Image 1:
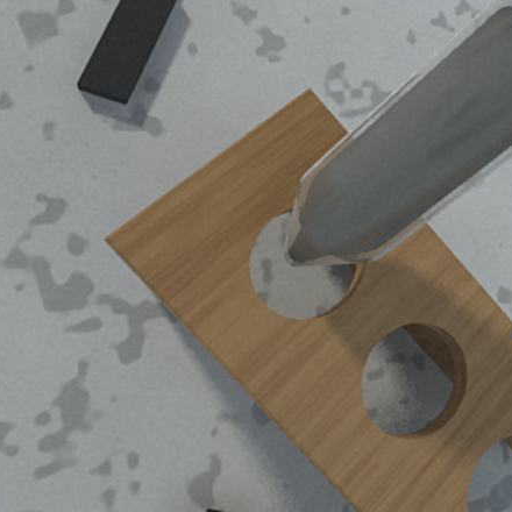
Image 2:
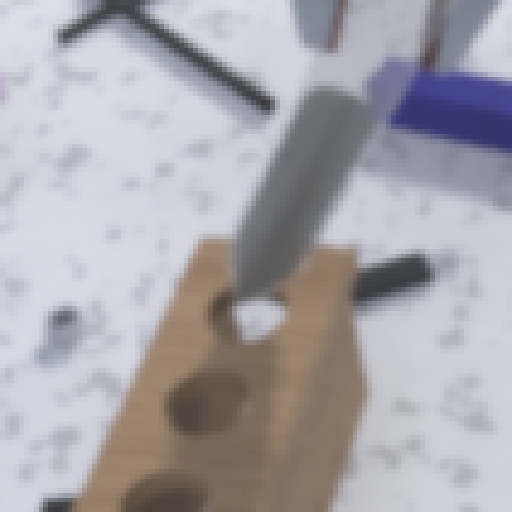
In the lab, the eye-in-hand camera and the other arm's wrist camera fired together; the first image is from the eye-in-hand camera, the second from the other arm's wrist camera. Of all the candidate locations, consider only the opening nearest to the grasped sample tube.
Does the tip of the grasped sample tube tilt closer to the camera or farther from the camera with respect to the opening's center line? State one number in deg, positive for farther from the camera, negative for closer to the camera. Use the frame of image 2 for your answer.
13
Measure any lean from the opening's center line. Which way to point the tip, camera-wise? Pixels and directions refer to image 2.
Toward the camera.
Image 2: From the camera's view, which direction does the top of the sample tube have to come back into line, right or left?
Left
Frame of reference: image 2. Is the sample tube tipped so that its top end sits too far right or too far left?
right
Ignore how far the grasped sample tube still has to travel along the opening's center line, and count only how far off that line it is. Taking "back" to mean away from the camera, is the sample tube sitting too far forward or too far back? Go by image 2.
too far back
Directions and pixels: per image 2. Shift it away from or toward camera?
Toward
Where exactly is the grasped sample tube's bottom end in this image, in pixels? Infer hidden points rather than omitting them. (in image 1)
(295, 254)
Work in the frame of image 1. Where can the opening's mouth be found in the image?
(309, 261)
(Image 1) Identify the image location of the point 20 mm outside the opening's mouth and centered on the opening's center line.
(339, 251)
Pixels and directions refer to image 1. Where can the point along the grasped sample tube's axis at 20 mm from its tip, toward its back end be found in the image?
(372, 190)
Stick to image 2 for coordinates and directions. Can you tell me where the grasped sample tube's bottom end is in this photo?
(243, 298)
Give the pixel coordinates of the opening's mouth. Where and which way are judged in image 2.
(246, 310)
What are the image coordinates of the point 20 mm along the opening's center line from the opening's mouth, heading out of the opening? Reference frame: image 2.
(225, 237)
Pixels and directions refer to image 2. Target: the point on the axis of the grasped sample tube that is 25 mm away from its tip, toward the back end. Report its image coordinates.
(283, 218)
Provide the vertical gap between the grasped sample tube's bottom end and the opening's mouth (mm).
1.1
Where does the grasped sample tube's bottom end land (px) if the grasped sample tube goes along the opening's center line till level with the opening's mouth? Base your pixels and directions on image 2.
(244, 302)
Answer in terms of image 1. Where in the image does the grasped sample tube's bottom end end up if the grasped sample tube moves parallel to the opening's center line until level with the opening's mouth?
(294, 255)
